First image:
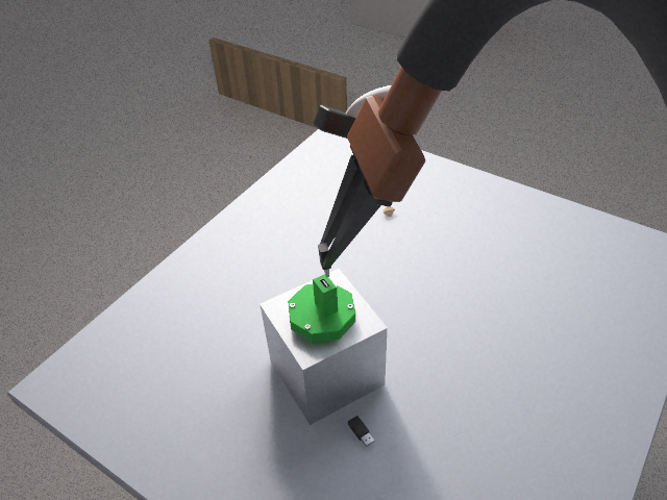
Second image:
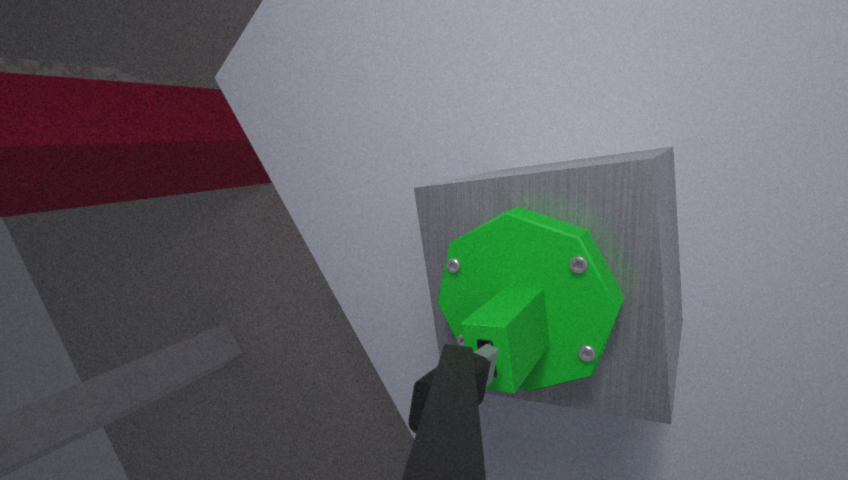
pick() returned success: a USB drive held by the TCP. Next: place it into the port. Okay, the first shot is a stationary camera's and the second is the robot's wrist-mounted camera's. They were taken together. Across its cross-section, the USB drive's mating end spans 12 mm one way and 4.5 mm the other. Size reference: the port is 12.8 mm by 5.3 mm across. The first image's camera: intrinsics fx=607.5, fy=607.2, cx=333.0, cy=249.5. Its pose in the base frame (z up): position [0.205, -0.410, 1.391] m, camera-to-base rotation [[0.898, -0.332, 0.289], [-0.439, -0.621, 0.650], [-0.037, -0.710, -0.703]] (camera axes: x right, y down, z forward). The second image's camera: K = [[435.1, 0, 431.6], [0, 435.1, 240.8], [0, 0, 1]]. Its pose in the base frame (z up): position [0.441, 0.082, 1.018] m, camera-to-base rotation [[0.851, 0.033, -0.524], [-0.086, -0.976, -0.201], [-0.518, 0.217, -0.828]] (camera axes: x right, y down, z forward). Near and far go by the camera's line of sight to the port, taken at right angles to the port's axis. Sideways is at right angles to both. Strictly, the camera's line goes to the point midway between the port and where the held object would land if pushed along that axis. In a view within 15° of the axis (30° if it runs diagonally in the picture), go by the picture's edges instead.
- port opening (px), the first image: [324, 283]
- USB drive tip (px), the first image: [327, 273]
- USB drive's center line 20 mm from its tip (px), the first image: [325, 259]
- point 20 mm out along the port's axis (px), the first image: [323, 270]
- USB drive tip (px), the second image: [489, 362]
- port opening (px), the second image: [486, 358]
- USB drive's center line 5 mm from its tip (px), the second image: [482, 367]
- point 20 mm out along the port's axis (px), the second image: [460, 386]
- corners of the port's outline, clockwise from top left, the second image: [477, 340], [491, 341], [496, 375], [482, 373]
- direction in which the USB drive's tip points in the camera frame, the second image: [0.53, -0.10, 0.84]
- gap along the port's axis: 9 mm
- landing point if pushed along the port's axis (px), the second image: [500, 350]
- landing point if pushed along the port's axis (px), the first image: [327, 279]
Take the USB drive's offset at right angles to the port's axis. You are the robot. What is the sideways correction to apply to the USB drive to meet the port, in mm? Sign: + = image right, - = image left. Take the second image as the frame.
-2 mm
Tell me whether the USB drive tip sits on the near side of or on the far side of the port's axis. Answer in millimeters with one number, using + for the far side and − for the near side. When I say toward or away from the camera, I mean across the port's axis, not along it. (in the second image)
-6
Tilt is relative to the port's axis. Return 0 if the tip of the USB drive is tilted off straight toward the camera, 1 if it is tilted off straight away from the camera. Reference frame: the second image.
1
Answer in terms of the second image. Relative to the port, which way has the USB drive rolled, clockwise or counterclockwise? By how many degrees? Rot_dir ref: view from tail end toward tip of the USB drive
16° clockwise
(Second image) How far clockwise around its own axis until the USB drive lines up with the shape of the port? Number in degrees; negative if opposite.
-16
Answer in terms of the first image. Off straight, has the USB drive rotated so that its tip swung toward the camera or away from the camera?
Toward the camera
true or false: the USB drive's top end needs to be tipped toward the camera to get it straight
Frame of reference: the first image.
true
